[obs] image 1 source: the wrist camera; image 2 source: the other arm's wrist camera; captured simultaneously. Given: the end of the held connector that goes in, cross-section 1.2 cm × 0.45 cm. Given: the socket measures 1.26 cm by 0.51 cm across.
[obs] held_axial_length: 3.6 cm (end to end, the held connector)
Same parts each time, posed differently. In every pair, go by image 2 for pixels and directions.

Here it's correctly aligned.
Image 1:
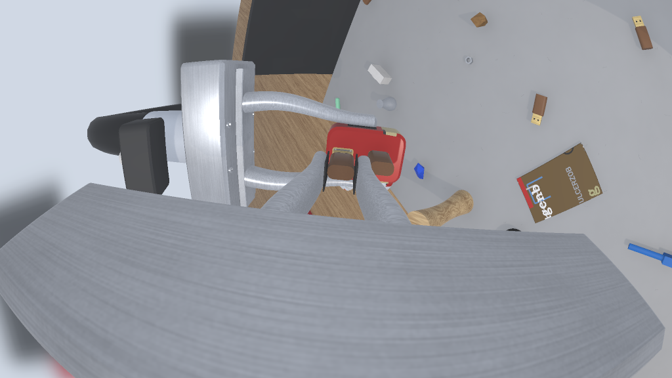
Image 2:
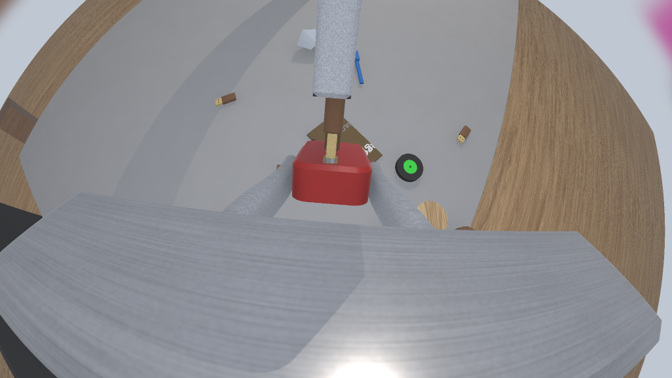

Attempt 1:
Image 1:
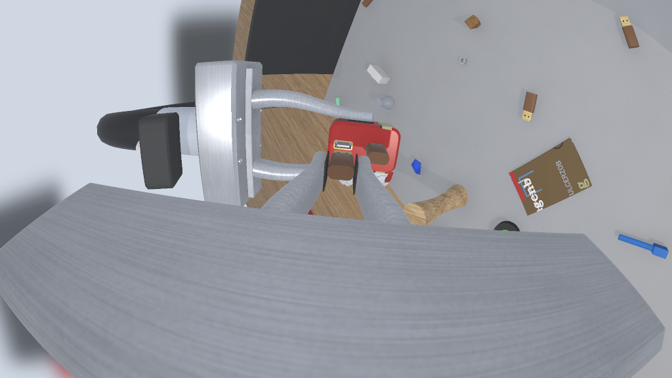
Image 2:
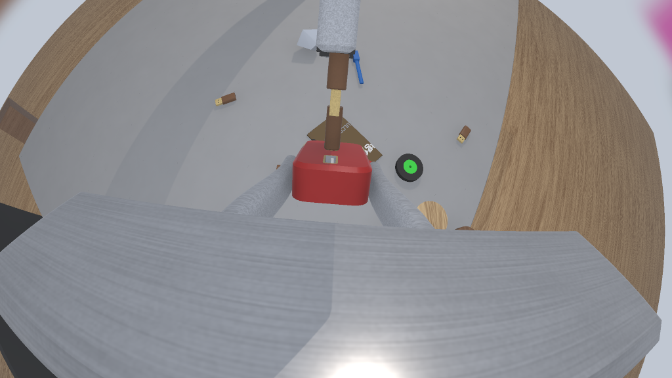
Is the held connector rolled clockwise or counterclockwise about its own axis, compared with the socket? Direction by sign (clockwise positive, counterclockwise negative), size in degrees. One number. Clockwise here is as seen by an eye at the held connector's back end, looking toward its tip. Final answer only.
0
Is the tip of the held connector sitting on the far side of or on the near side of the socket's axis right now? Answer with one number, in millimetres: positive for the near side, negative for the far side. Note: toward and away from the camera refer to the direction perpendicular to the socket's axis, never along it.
0
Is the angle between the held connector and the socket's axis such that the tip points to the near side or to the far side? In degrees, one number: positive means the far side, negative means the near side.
0
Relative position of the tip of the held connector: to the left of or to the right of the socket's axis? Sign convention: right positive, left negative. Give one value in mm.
0
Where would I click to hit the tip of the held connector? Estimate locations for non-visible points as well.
[334, 114]
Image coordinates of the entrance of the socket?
[330, 159]
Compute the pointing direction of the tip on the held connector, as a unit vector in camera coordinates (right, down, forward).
[-0.08, 0.92, 0.38]

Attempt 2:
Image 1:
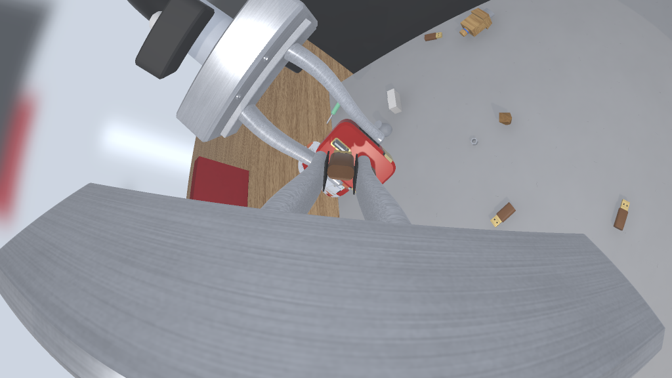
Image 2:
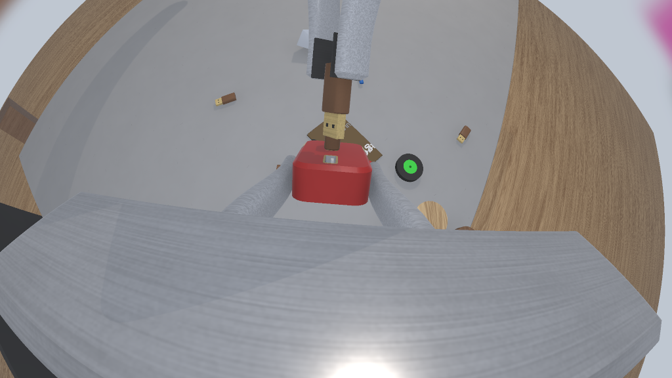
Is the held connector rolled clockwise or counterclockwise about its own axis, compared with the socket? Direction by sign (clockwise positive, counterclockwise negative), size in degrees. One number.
-36
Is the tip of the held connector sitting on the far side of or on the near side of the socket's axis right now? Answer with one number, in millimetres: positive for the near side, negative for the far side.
-3
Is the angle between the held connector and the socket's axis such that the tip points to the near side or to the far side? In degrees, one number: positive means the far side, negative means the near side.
-2
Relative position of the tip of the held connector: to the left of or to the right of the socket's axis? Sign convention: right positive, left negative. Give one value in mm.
0
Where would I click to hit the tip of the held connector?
[333, 137]
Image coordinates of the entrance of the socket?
[330, 159]
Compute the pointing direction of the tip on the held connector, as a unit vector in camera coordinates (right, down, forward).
[-0.08, 0.93, 0.35]

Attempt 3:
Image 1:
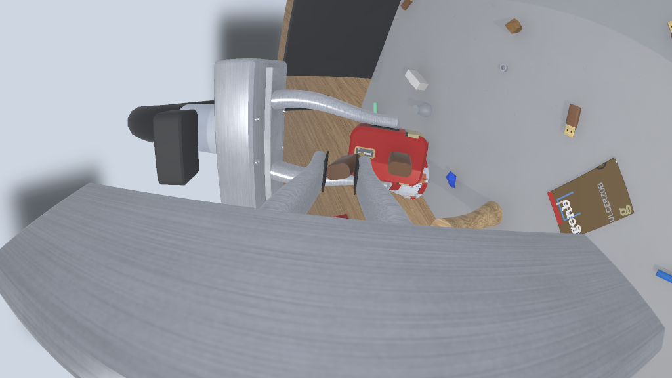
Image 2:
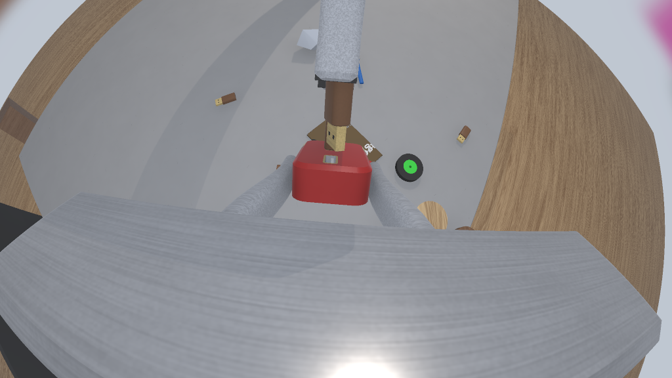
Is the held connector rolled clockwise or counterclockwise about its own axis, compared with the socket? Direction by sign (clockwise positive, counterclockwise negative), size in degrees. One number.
-23
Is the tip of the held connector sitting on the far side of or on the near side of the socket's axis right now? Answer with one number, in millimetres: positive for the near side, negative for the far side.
5
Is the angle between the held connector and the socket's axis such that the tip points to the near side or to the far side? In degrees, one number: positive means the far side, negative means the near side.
9
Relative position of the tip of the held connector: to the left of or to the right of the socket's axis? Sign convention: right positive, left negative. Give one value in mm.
2
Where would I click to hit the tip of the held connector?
[335, 146]
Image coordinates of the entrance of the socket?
[330, 159]
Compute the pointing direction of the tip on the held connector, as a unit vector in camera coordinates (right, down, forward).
[-0.06, 0.85, 0.52]
